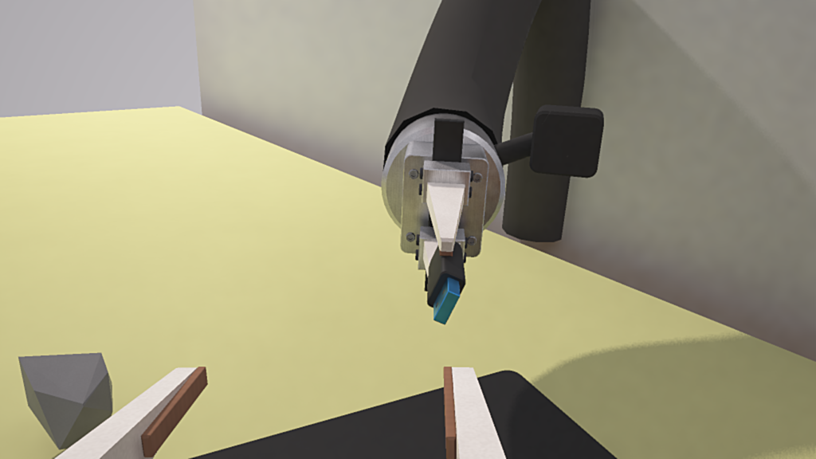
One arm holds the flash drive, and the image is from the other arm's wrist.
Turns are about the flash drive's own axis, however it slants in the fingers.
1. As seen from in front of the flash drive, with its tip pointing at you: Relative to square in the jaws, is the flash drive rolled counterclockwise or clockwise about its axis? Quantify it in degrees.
Clockwise, 21.0°
